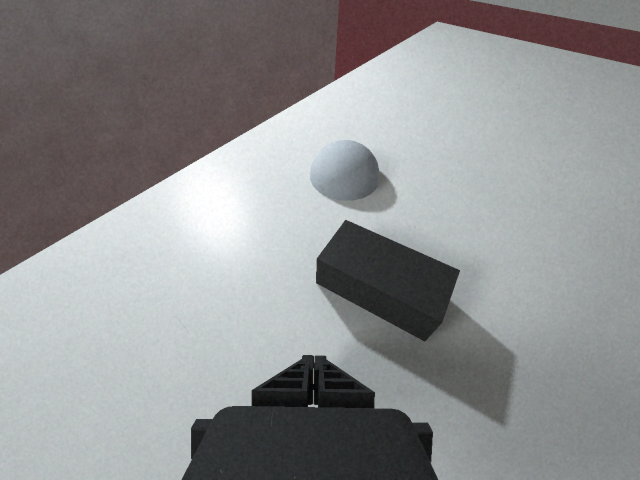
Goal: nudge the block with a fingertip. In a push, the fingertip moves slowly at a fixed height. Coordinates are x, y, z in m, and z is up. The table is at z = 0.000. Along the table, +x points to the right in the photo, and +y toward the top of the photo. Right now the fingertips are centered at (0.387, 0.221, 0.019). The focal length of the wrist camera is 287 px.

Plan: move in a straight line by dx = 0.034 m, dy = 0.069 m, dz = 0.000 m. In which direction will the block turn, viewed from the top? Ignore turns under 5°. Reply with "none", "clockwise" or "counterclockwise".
clockwise
